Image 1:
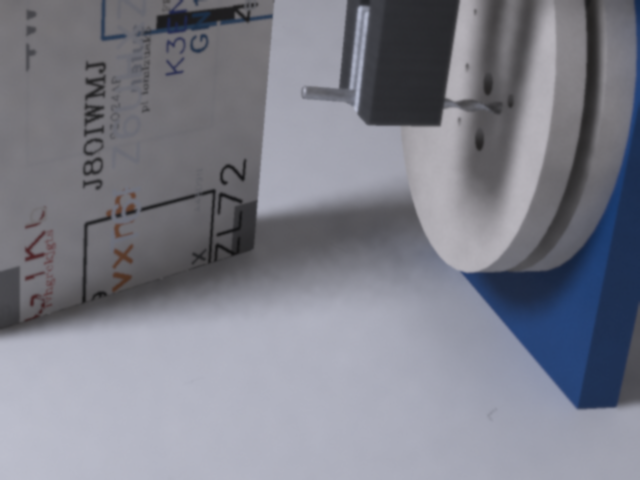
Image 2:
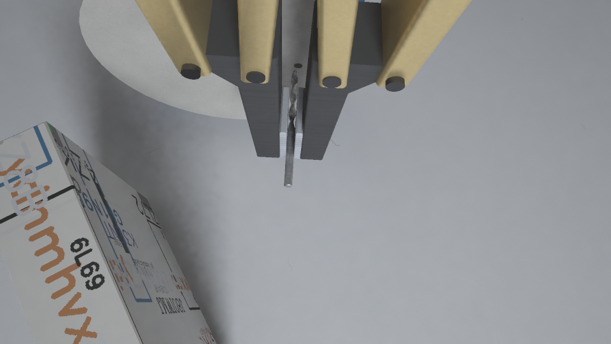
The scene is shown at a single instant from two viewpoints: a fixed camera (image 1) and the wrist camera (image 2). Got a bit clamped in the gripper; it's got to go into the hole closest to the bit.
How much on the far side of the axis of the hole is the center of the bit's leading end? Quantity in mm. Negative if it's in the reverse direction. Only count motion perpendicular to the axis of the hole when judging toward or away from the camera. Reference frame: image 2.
2.2

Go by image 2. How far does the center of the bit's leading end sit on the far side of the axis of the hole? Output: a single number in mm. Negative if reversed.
2.2

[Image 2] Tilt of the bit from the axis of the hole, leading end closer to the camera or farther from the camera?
farther

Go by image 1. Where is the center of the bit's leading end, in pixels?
[500, 108]

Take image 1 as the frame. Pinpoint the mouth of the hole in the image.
[510, 100]

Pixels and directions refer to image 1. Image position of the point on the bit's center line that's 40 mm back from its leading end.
[342, 95]

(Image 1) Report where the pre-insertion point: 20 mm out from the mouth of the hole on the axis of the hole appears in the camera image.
[432, 99]

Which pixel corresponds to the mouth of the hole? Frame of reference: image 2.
[298, 65]

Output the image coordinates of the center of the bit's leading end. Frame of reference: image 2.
[295, 72]

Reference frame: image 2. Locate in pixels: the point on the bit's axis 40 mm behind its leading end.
[289, 161]

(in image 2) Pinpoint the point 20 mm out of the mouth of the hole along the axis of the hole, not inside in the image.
[296, 110]

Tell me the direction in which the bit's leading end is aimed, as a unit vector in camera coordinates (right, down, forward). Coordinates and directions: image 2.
[0.04, -0.93, 0.37]

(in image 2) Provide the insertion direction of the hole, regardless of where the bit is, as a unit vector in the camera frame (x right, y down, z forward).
[0.04, -0.95, 0.31]

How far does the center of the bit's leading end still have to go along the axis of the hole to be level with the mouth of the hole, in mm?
1.7 mm

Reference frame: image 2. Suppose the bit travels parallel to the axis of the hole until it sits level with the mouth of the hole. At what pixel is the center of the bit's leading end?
[295, 68]

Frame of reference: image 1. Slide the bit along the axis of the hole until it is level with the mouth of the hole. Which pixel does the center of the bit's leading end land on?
[507, 108]

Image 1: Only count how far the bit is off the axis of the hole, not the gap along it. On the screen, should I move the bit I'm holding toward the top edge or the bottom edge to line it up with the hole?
top

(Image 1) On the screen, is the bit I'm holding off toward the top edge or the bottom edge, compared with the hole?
bottom
